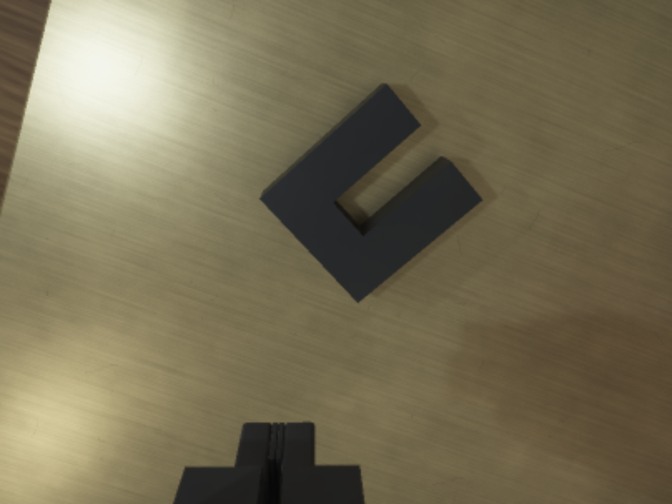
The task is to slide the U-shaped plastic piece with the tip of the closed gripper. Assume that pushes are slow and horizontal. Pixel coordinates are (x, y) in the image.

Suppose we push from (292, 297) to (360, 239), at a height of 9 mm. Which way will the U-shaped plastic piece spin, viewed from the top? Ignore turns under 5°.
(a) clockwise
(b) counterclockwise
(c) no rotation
b
